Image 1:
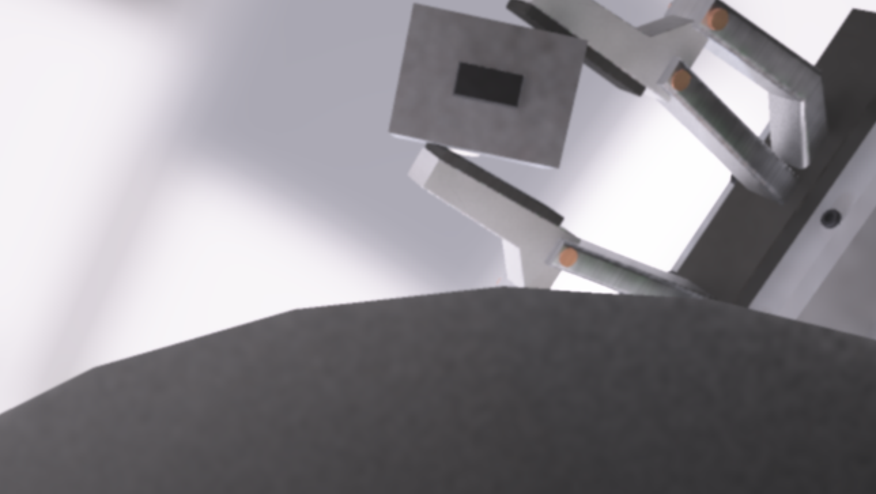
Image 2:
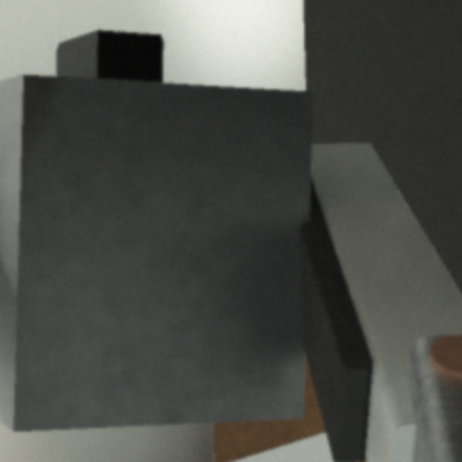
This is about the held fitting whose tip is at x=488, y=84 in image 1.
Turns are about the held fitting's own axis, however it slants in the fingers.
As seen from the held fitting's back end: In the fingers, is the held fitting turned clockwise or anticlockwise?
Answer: clockwise
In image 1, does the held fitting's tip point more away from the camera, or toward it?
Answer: toward
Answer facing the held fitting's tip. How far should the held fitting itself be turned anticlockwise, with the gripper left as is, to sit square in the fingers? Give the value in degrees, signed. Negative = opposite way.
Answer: -18.9
